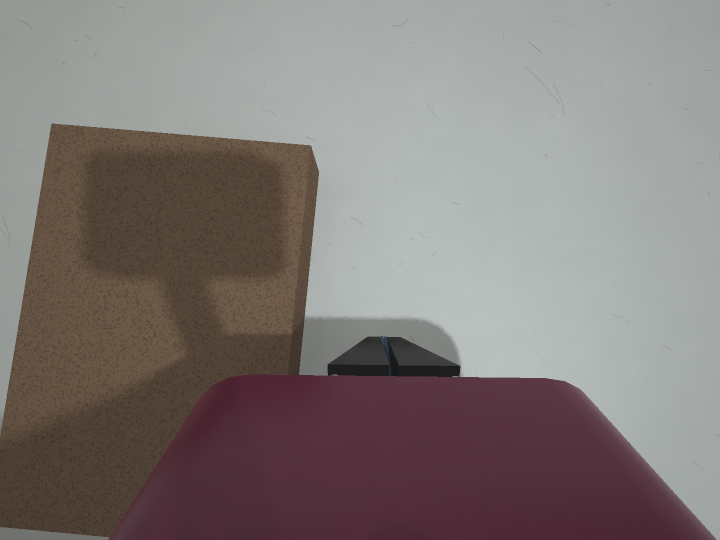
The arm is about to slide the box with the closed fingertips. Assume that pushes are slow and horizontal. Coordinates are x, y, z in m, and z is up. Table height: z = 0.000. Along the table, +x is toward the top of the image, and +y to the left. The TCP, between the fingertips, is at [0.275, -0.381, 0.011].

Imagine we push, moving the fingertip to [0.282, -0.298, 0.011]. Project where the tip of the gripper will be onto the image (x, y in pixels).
[188, 326]

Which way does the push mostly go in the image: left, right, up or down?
left

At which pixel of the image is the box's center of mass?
[174, 325]

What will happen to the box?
It slides along with almost no turn.
